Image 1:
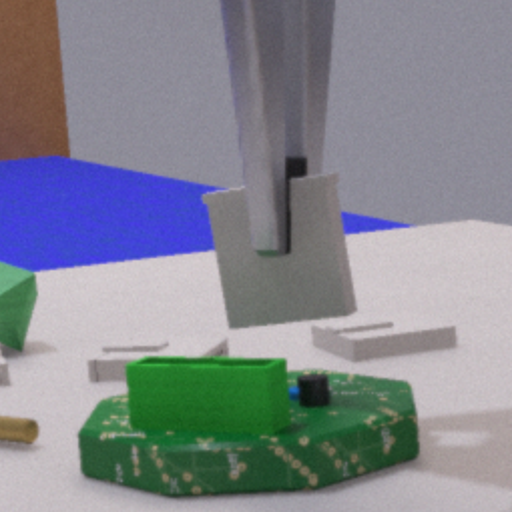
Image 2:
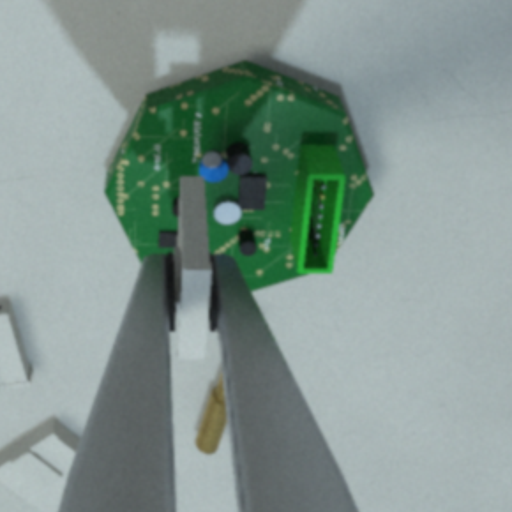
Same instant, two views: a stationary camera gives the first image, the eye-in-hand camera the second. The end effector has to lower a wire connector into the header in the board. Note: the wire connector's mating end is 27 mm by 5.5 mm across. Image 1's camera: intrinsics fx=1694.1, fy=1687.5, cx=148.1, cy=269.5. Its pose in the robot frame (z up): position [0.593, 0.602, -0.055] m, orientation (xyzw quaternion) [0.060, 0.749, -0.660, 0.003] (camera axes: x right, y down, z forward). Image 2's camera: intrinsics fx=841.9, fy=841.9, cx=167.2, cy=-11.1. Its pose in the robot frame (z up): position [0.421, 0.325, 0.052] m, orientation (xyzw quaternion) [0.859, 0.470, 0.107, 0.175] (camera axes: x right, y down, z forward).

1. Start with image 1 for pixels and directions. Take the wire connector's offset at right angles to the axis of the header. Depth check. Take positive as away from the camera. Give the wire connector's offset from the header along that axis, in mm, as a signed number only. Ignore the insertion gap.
+27.8
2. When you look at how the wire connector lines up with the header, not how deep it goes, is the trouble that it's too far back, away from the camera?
Yes
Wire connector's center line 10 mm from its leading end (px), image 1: (284, 273)
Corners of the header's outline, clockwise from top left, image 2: (313, 179), (339, 179), (327, 269), (303, 269)
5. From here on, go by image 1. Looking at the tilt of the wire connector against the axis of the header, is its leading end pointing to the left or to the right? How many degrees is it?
Right, 5°
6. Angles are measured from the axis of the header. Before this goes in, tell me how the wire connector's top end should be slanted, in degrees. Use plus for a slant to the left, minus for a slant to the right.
-5°
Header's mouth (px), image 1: (204, 361)
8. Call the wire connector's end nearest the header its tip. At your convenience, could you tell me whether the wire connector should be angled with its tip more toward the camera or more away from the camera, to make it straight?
Away
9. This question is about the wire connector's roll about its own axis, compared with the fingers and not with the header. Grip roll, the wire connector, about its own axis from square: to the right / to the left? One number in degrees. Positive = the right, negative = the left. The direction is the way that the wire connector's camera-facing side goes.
0
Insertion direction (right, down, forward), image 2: [-0.02, -0.40, 0.92]
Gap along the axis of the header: 1.9 mm
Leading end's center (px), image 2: (189, 217)
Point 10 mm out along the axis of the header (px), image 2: (328, 253)
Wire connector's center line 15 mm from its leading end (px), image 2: (191, 265)
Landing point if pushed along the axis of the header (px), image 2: (189, 212)
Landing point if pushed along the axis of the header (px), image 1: (293, 330)
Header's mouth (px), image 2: (320, 225)
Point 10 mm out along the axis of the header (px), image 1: (200, 310)
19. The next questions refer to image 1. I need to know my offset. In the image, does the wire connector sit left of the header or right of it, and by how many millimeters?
Right of it, 17.9 mm
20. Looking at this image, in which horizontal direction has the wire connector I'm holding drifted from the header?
To the right.
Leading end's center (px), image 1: (292, 321)
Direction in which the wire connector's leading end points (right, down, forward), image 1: [0.17, 0.98, 0.07]
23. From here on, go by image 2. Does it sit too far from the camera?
No.
